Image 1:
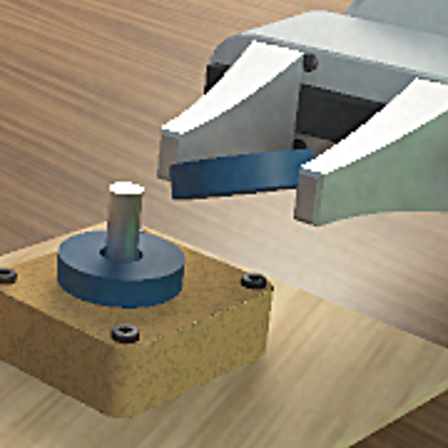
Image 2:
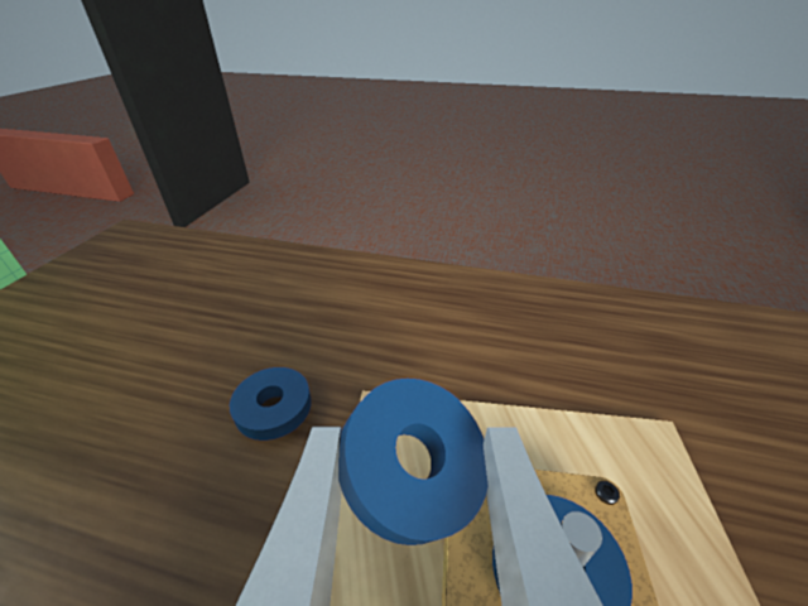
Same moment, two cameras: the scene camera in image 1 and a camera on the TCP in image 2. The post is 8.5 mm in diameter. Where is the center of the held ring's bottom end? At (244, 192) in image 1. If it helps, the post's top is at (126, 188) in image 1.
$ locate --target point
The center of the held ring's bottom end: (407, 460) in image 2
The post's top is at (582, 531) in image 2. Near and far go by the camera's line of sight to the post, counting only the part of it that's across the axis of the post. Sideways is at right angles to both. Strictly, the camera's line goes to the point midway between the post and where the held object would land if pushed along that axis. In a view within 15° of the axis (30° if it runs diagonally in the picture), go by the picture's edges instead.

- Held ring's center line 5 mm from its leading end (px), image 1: (241, 171)
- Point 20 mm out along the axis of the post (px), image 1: (132, 113)
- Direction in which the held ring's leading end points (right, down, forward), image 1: [0.10, 0.99, 0.00]
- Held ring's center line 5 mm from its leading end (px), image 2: (416, 454)
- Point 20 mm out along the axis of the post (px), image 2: (611, 489)
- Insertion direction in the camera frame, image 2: [0.00, 0.78, 0.63]
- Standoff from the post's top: 12 mm
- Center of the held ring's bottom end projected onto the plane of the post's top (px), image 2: (407, 486)
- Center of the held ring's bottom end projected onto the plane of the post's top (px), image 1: (238, 242)

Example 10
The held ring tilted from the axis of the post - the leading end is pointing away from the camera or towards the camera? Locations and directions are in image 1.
Towards

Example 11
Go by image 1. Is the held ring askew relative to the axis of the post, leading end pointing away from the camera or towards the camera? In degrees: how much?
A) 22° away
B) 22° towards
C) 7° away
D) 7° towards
B

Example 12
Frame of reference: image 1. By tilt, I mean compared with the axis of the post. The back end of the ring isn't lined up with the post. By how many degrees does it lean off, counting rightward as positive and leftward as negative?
-11°

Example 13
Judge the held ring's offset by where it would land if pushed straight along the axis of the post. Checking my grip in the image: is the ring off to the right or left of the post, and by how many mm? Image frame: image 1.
Right, 28 mm

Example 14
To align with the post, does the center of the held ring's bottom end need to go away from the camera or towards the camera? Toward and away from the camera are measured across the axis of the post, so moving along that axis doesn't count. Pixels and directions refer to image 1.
Away

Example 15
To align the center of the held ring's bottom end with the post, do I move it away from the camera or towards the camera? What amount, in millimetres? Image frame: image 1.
30 mm away
